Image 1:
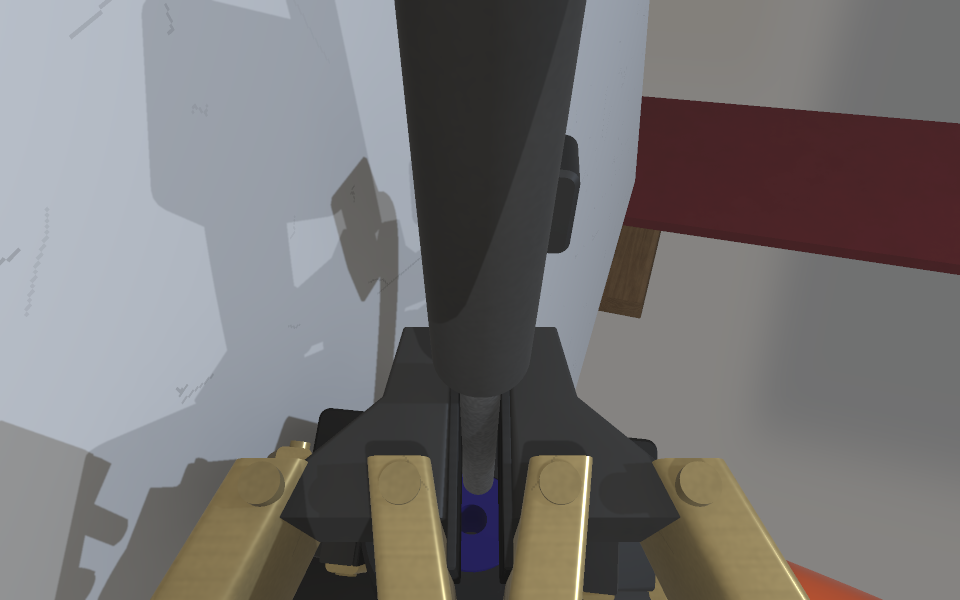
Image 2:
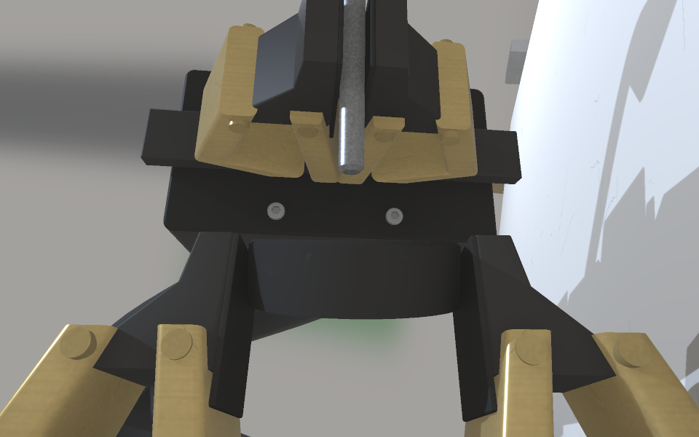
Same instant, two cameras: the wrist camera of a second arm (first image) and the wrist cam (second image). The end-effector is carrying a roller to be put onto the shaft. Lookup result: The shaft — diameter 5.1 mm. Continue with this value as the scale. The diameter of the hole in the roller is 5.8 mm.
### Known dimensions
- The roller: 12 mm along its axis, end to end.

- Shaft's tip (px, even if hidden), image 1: [478, 481]
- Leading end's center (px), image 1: [471, 519]
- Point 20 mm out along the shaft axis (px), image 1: [477, 515]
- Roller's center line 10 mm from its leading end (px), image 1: [470, 542]
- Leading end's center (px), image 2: [354, 240]
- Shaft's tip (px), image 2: [351, 172]
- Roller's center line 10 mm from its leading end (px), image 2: [353, 292]
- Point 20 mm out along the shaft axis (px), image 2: [349, 275]
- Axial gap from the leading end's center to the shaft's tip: 13.0 mm
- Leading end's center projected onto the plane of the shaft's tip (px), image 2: [355, 176]
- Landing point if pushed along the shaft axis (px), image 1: [471, 497]
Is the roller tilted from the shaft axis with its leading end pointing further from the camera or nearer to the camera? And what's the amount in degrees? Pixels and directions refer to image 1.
Further, 10°
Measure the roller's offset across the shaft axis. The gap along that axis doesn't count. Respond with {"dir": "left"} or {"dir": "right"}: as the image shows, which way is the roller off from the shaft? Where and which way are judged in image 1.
{"dir": "left"}
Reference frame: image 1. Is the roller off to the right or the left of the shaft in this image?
The left
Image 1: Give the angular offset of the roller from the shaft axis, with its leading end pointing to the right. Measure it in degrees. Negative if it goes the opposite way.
1
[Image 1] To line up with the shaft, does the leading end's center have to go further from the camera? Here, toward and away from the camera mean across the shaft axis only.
Yes
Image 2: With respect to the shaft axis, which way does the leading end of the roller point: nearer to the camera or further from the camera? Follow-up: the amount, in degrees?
Nearer, 10°
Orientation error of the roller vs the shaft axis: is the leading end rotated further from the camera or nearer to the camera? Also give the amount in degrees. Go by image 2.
Nearer, 10°
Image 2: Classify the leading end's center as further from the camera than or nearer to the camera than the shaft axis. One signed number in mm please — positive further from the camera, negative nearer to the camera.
2.8
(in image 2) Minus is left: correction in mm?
-0.8 mm
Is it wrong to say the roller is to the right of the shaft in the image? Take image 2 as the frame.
No
